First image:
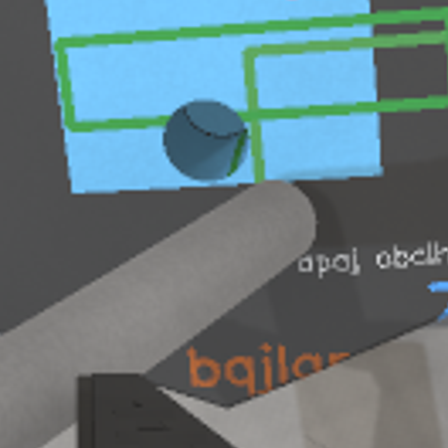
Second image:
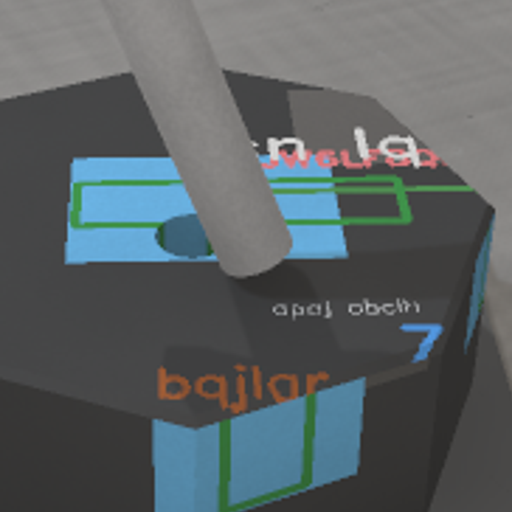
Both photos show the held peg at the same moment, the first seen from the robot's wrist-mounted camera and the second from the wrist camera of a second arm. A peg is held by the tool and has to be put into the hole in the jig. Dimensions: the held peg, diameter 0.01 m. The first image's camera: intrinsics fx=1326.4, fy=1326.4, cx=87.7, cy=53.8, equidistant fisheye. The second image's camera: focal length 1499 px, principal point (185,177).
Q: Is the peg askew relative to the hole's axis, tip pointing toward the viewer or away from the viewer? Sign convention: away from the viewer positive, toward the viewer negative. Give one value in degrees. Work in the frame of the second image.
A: -4

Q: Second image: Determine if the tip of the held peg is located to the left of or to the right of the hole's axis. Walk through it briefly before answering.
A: Tip at (256,252), hole at (192,235)
Gap along the axis ≈ 3.7 mm
Pushed straight in, it lands at (255,275)
Its miss has a component of 63.7 px to the right
Scale that way ≈ 7.45 px/mm
Offset = 63.7 / 7.45 = 8.6 mm
Final answer: right

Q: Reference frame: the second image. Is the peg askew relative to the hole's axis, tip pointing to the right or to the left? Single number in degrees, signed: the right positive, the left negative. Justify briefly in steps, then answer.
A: Tip at (256,252)
30 mm back along its center line: (171,57)
If it were straight, that would be at (262,49)
The difference has a component of 91.2 px to the left
At about 8.31 px/mm, that's 91.2 / 8.31 = 11.0 mm
Its rear end leans asin(11.0 / 30) = 22° that way, so its tip points to the right
Final answer: 22

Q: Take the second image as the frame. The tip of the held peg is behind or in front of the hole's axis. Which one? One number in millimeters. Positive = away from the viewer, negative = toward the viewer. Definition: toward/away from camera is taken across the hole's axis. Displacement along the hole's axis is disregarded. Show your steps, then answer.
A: The second image: tip at (256,252), hole at (192,235)
The first image: tip at (277,220), hole at (206,141)
Let g be the gap along the axis, d the offset away from the second image's camera, and s the offset to the right in the second image
s ≈ 8.5 mm
In the second image it looks -2.2 mm out along the axis: 0.81 g + 0.58 d - 0.01 s = -2.2
In the first image it looks 5.9 mm out along the axis: 0.33 g - 0.88 d - 0.35 s = 5.9
Solving: g = 3.6 mm, d = -8.7 mm
Final answer: -8.7

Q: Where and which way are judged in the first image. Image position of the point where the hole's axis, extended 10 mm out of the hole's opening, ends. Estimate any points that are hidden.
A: (195,169)

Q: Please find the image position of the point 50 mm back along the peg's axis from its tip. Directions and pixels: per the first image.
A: (31,384)

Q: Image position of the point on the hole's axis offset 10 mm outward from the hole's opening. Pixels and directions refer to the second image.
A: (192,174)

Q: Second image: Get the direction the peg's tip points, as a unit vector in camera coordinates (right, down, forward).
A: [0.37, 0.81, 0.45]

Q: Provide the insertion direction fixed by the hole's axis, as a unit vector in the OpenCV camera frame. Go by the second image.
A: [0.00, 0.84, 0.55]

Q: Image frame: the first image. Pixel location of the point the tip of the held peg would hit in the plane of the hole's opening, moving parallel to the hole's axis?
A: (279,209)

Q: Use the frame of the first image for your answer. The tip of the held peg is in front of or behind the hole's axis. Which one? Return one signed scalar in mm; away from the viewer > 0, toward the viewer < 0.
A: 6.1

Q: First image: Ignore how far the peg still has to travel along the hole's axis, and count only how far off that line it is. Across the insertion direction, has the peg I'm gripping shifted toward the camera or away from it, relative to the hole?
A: It has shifted away from the camera.

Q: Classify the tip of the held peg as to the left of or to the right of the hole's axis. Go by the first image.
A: right
